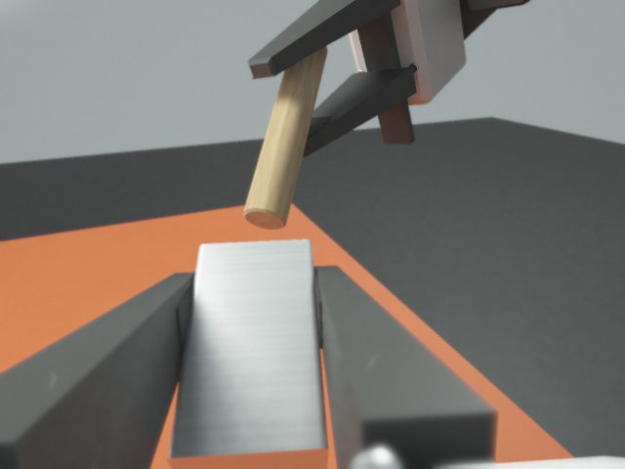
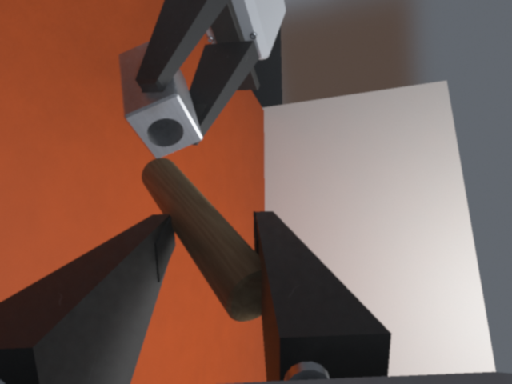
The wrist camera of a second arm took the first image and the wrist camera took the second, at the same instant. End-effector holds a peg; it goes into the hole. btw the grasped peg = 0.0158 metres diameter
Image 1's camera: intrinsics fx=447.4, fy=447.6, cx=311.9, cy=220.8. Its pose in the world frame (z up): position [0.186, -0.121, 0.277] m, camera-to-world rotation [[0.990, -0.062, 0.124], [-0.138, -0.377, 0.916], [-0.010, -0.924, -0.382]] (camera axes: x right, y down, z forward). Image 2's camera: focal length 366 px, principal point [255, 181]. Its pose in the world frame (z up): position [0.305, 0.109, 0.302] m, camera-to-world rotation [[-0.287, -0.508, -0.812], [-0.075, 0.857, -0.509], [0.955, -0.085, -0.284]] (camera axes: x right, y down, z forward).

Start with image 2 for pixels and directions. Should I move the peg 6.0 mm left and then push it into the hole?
No. That move goes the wrong way. Swing the peg's tail end 13° left and 20° away from the camera, pivoting on its tip. Move the peg 6.0 mm right. Then guide it straight in.
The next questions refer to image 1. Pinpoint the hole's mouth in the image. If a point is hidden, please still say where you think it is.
[254, 271]
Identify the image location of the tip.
[264, 220]
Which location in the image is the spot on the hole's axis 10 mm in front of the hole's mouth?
[255, 247]
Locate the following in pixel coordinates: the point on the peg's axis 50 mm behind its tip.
[293, 111]
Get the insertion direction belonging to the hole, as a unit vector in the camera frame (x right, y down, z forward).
[0.06, 0.71, -0.70]
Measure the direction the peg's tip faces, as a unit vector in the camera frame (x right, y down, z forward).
[-0.19, 0.89, -0.42]
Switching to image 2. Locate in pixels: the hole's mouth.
[165, 133]
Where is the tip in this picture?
[159, 174]
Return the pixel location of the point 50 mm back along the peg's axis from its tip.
[203, 230]
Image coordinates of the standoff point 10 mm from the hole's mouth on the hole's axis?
[168, 146]
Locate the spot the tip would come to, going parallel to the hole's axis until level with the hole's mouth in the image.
[152, 134]
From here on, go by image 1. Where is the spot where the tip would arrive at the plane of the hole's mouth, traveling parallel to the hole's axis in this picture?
[263, 282]
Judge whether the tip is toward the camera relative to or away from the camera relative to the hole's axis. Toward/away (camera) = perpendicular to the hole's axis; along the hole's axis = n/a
away
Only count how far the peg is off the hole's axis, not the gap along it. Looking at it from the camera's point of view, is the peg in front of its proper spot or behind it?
behind
